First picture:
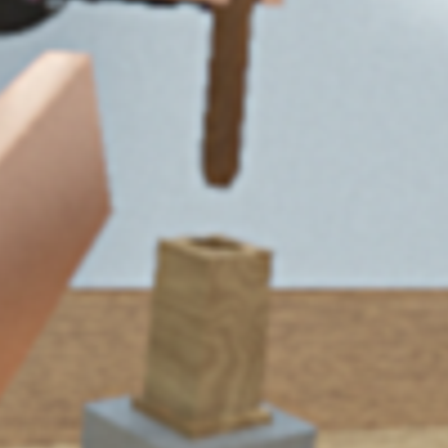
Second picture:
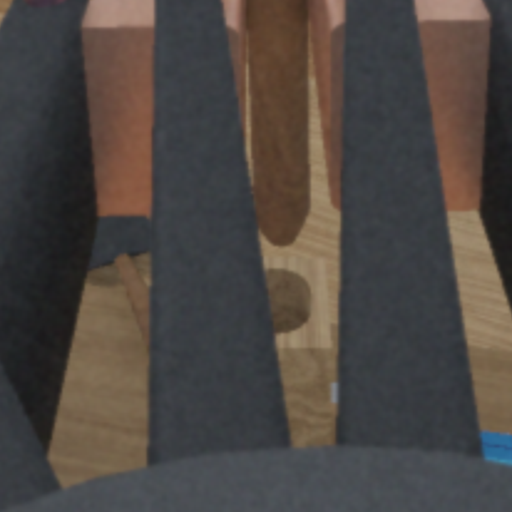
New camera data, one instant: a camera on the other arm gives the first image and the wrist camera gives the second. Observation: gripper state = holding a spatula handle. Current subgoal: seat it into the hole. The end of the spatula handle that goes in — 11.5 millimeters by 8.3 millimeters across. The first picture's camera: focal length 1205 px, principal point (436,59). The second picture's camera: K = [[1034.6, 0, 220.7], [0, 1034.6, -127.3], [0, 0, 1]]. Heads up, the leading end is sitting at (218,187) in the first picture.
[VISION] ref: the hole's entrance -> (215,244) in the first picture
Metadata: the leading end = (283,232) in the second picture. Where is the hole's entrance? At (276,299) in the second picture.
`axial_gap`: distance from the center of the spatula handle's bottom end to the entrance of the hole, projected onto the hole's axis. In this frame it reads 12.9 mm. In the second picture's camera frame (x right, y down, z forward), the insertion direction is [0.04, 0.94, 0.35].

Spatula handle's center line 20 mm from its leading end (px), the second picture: (280,129)

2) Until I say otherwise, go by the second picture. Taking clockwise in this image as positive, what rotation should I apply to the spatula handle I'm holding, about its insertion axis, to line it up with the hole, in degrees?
-17°

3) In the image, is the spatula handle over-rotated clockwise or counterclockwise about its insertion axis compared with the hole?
clockwise

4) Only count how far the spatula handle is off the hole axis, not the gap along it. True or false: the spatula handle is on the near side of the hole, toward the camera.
False
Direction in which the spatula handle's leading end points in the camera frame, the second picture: [0.04, 0.93, 0.36]
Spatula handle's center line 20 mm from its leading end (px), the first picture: (225,97)

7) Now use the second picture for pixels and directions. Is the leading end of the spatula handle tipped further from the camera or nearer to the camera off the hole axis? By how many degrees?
1° further

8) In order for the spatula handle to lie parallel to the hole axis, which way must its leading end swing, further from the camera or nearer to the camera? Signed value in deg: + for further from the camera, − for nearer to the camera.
-1
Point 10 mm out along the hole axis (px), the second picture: (275,251)
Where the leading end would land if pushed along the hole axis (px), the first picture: (213,245)
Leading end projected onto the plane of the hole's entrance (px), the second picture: (284,294)

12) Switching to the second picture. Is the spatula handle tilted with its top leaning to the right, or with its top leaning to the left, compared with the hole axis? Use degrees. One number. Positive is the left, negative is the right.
0

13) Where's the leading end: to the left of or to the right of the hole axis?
Right
